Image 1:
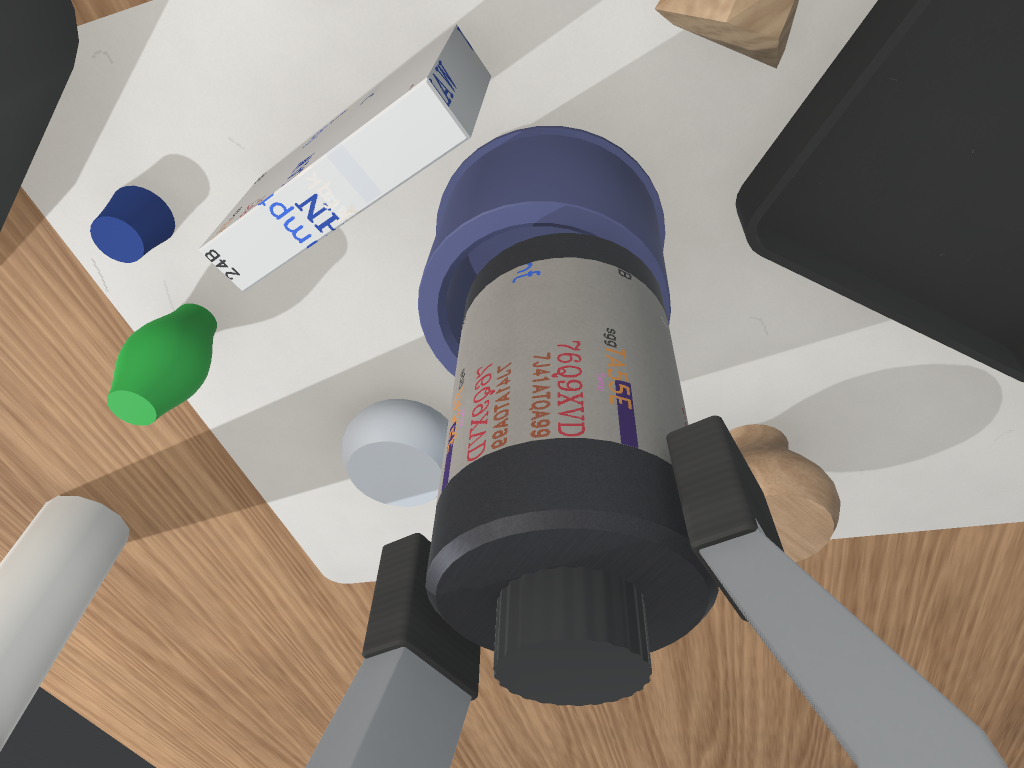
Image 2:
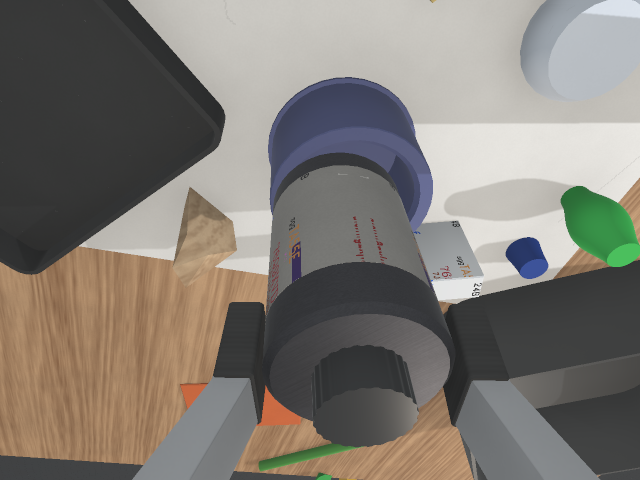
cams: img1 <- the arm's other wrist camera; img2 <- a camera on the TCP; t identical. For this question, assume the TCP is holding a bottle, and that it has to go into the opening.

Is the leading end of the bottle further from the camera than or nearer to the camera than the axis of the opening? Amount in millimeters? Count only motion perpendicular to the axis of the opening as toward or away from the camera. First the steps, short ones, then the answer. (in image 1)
Image 1: leading end at (563, 314), opening at (542, 318)
Image 2: leading end at (336, 207), opening at (351, 202)
Let g be the gap along the axis, d the offset away from image 1's camera, and s the offset to the right in image 1
s ≈ 5.4 mm
In image 1 it looks -1.6 mm out along the axis: 0.58 g + 0.81 d - 0.02 s = -1.6
In image 2 it looks 1.0 mm out along the axis: 0.6 g - 0.58 d - 0.55 s = 1.0
Solving: g = 2.9 mm, d = -3.9 mm
Final answer: 3.9 mm nearer

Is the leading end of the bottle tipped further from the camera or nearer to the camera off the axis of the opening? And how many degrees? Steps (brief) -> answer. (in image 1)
If it were straight, the bottle would be seen about 35° from end-on
It's seen about 38° from end-on
Its rear end leans 38 - 35 = 3° further from the camera, so its leading end points nearer to the camera
Final answer: 3 degrees nearer
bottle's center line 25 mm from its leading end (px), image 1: (565, 381)
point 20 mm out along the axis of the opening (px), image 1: (538, 366)
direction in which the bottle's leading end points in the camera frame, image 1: [0.04, -0.69, 0.72]
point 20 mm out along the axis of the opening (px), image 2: (357, 233)
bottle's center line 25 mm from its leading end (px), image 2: (341, 245)
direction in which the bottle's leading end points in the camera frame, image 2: [-0.05, -0.60, 0.80]
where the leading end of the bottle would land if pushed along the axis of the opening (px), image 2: (335, 203)
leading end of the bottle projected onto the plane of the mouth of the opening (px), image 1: (563, 308)
